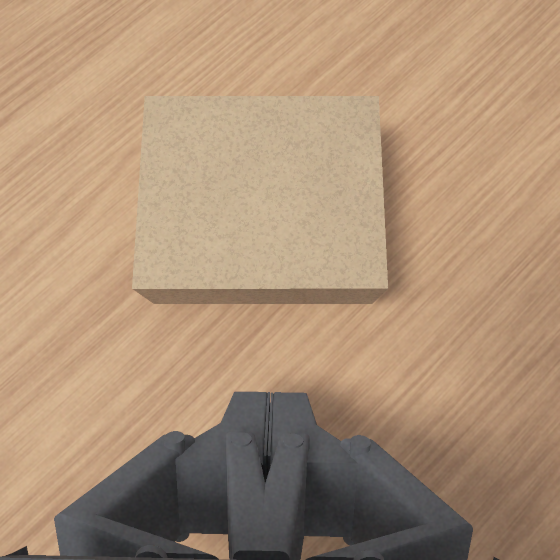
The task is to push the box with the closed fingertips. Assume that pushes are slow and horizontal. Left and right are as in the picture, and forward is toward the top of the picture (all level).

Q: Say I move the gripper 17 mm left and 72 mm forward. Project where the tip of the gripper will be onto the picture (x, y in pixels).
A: (215, 184)

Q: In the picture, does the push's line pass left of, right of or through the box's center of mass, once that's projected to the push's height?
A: Left of it

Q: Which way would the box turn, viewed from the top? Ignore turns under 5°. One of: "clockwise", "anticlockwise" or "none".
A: clockwise

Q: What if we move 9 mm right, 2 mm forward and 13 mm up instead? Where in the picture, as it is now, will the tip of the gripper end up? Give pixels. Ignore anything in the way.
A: (305, 419)

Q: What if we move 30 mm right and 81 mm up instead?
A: (505, 469)
